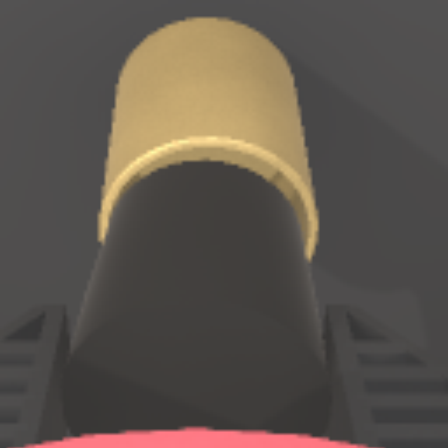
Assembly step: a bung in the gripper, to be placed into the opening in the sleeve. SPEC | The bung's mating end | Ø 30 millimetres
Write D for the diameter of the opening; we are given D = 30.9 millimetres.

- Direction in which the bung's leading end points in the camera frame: [0.04, -0.67, 0.74]
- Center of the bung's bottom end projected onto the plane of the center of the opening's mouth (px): [204, 197]
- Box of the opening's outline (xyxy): [108, 147, 309, 311]
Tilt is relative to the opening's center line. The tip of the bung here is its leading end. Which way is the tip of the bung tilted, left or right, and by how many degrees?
Right, 2 degrees
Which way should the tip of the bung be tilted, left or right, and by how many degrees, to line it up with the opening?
Left, 2 degrees
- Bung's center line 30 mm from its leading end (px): [196, 391]
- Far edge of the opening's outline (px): [209, 312]
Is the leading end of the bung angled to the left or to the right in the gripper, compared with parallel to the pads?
Right
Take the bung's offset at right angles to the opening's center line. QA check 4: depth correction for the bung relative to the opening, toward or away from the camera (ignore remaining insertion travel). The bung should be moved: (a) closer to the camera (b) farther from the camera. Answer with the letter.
b
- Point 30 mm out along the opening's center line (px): [210, 364]
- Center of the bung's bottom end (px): [204, 243]
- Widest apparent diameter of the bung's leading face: 195 px
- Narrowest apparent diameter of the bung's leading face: 158 px
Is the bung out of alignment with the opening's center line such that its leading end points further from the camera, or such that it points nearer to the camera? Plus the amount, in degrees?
0°
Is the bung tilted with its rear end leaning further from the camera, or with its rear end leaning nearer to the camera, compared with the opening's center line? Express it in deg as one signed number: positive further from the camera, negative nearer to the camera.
0
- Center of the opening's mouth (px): [208, 233]
